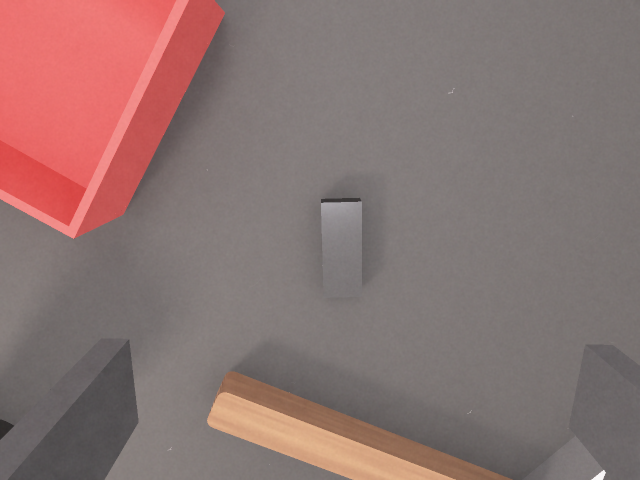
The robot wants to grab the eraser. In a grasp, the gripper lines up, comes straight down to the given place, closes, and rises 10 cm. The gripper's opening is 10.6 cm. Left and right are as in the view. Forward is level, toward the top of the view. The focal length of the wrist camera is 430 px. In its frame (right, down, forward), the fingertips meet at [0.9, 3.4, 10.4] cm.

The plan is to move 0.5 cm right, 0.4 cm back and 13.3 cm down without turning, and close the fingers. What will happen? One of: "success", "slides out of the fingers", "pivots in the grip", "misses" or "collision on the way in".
success

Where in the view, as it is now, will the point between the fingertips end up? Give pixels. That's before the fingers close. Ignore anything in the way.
[344, 244]

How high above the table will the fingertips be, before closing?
0.7 cm

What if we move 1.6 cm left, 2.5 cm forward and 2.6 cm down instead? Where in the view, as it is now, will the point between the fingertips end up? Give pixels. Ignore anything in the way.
[293, 251]

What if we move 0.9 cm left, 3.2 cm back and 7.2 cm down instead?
[318, 348]

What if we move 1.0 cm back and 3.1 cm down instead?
[346, 351]

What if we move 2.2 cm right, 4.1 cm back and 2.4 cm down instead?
[414, 450]

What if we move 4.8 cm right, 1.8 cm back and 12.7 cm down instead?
[424, 272]

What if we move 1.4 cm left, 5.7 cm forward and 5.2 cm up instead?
[259, 167]

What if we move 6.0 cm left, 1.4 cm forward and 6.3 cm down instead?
[183, 250]
